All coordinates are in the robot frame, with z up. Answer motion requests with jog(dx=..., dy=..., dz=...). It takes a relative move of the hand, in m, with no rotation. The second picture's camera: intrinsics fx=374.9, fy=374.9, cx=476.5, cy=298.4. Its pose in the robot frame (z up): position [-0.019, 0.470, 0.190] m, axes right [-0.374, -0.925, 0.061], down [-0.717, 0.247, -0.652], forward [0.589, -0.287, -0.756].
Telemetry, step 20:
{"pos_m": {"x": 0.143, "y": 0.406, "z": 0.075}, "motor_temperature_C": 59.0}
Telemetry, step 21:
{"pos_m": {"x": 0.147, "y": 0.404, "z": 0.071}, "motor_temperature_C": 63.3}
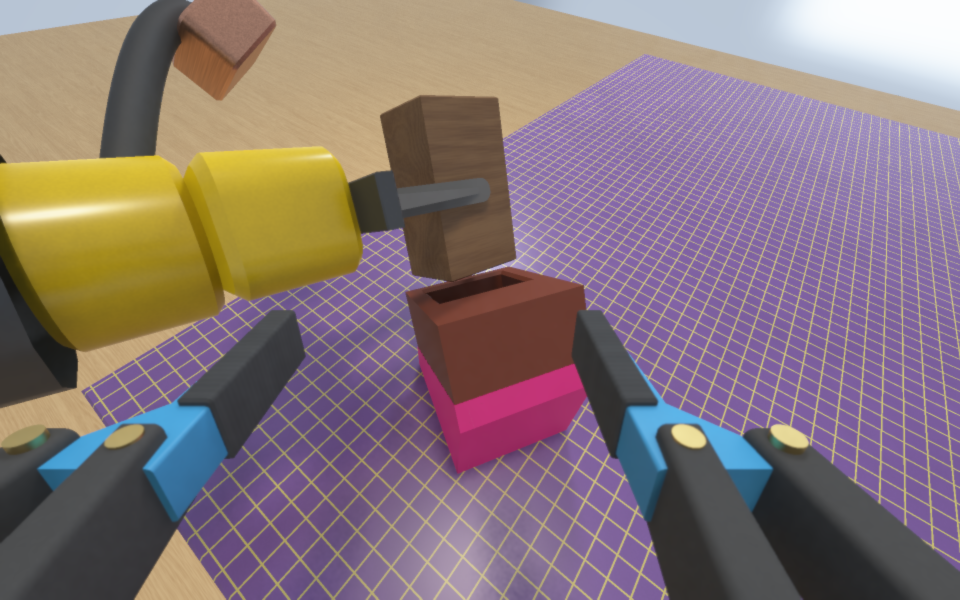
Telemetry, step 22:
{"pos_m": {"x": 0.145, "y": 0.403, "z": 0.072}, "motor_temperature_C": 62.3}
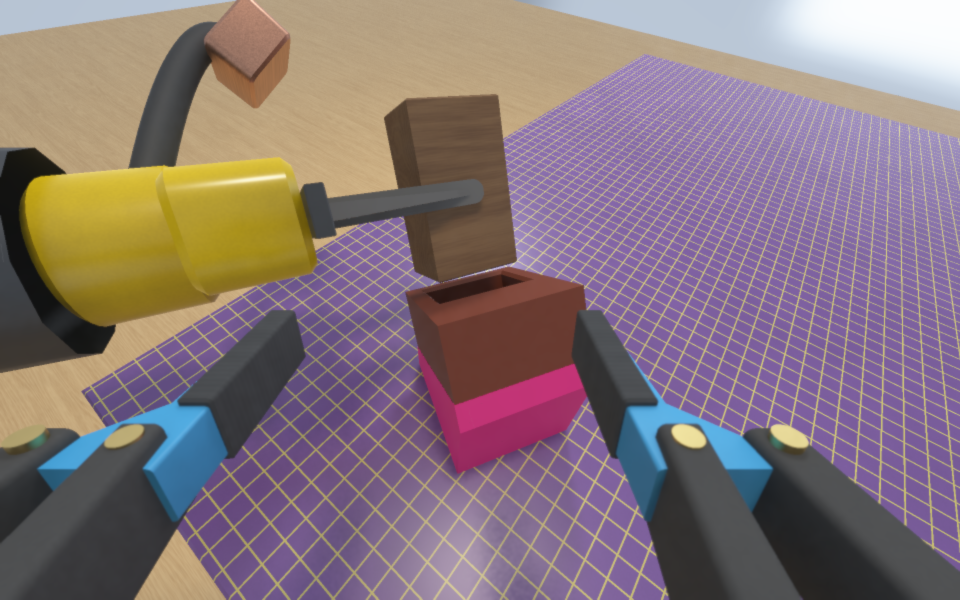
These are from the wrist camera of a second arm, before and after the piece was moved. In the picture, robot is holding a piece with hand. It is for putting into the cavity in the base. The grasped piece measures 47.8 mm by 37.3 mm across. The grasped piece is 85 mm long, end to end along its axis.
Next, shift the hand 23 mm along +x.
jog(dx=0.023, dy=0.000, dz=0.000)
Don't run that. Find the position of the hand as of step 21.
{"x": 0.147, "y": 0.404, "z": 0.071}
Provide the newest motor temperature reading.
62.3 C
